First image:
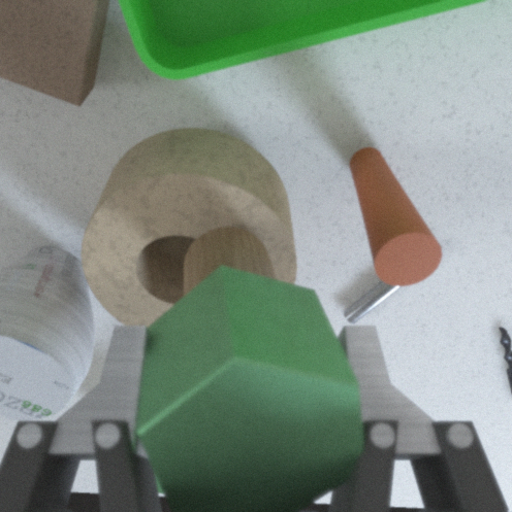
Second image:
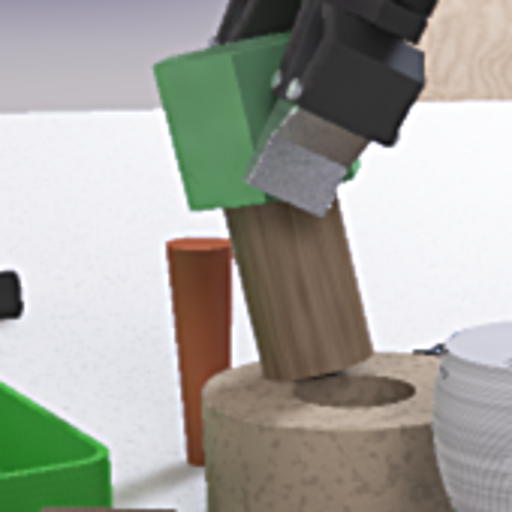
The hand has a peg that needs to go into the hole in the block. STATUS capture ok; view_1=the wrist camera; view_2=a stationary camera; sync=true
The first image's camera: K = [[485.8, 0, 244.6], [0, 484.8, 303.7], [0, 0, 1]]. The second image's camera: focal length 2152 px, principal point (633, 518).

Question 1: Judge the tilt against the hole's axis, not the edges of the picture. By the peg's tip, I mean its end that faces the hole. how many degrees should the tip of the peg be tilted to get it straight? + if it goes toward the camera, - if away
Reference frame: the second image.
-3.5°
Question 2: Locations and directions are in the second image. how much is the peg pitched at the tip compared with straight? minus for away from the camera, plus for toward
+3.5°
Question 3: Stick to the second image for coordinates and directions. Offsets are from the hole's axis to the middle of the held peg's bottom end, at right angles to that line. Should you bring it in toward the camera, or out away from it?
In toward the camera
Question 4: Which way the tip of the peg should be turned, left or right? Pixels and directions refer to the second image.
It should be turned to the left.
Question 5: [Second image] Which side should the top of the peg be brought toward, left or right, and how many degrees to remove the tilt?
Right, 11.5°
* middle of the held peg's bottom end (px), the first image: (227, 267)
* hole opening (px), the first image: (180, 272)
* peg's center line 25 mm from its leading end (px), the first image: (234, 307)
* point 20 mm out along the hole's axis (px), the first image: (173, 312)
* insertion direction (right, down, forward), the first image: [0.00, -0.66, 0.75]
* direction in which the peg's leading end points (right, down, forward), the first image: [-0.11, -0.51, 0.85]
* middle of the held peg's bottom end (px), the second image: (319, 363)
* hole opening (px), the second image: (354, 391)
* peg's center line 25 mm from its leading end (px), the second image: (295, 264)
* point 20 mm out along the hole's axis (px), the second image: (352, 309)
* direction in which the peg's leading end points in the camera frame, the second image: [0.19, 0.94, 0.29]
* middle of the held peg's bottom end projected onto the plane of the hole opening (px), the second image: (319, 376)
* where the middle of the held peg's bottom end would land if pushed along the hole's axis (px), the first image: (227, 261)
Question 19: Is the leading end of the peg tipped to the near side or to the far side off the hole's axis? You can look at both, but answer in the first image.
far side
